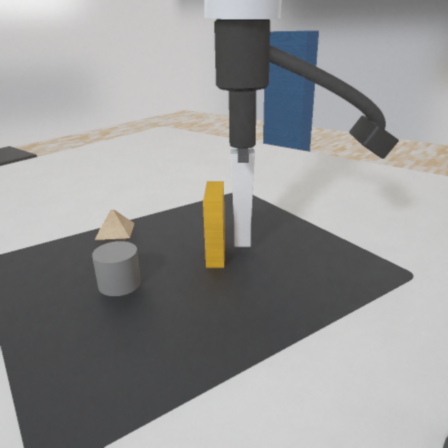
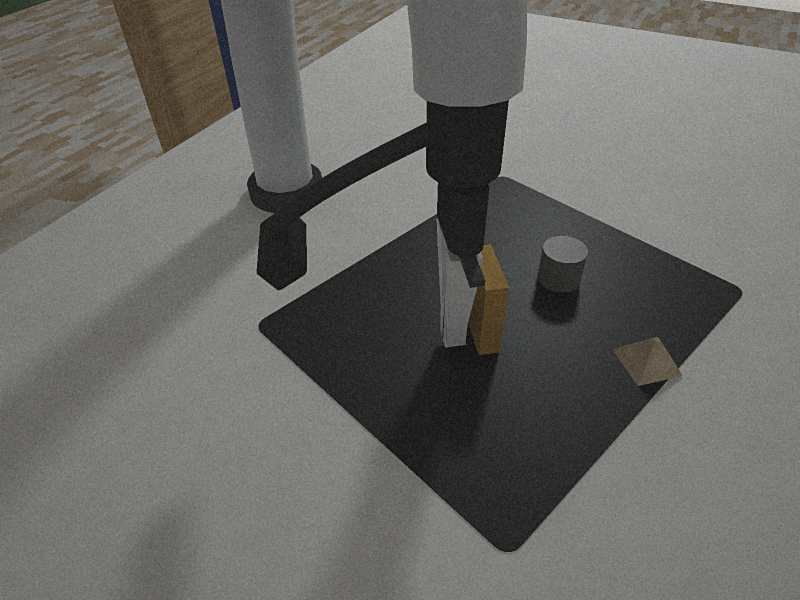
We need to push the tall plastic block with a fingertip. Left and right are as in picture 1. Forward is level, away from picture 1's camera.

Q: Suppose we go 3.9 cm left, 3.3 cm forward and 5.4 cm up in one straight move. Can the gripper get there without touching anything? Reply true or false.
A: false
